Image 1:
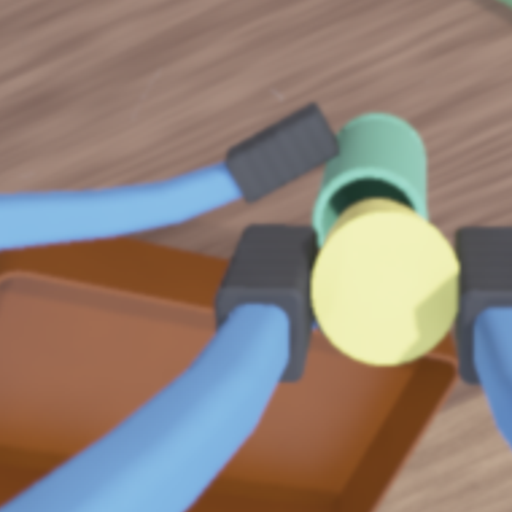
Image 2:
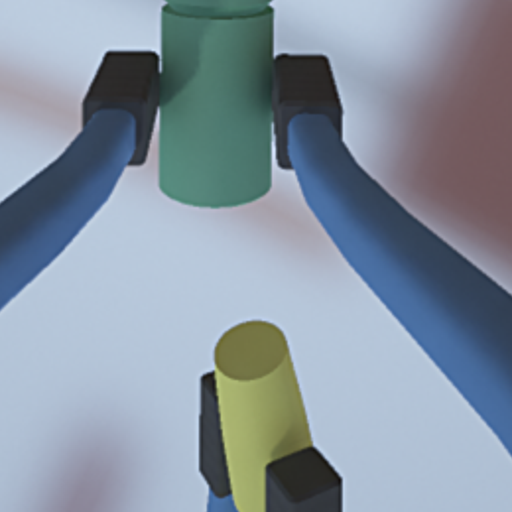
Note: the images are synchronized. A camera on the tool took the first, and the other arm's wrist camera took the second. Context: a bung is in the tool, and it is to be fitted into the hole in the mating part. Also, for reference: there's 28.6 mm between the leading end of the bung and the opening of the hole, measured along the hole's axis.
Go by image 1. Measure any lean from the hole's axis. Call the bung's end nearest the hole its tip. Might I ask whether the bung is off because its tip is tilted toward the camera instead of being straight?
No

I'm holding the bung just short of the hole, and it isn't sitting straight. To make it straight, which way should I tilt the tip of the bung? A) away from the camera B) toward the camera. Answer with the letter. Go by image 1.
B

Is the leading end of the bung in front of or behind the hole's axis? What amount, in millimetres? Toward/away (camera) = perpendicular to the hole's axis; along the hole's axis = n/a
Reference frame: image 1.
in front, 8.1 mm

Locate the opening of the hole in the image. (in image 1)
[369, 223]

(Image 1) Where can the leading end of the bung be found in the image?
[376, 248]

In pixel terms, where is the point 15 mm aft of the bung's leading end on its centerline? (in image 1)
[382, 269]

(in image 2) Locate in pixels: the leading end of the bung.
[250, 349]

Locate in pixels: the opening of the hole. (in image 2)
[214, 184]

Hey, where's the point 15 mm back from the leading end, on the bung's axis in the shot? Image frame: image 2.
[265, 427]

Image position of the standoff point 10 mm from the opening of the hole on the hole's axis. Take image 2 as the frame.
[213, 249]

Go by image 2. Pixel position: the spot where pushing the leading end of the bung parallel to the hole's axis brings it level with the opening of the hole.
[253, 170]

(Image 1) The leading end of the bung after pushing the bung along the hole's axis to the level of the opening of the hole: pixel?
[383, 173]
